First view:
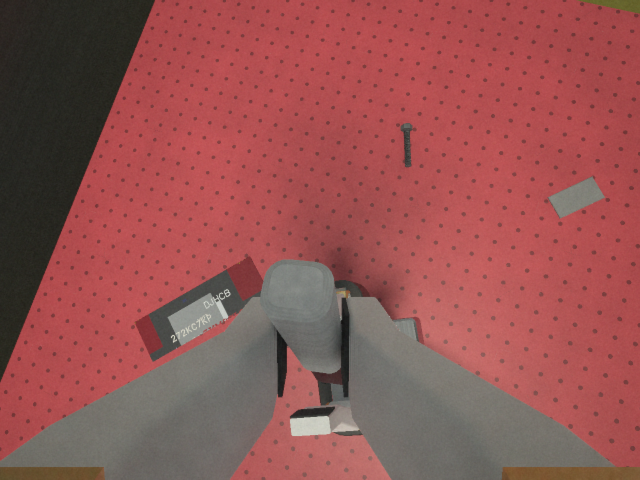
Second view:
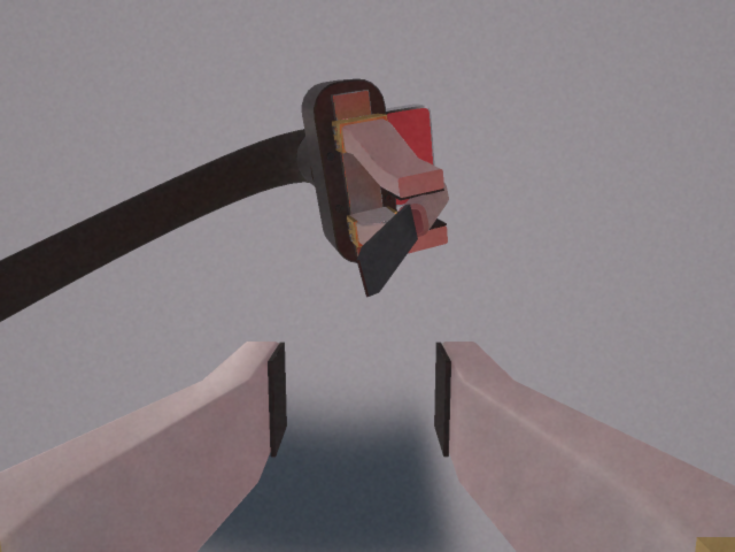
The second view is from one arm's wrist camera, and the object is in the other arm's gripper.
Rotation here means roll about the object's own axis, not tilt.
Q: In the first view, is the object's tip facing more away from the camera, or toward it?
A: away
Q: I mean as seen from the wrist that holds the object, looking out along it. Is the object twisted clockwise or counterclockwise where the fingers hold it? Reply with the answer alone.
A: clockwise
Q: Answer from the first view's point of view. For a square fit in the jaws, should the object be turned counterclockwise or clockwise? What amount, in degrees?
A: counterclockwise, 8.3°
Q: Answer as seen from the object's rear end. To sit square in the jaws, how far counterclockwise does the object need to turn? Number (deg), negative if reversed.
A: 8.3
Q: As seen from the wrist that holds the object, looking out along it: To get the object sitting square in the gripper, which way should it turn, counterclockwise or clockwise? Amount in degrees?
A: counterclockwise, 8.3°
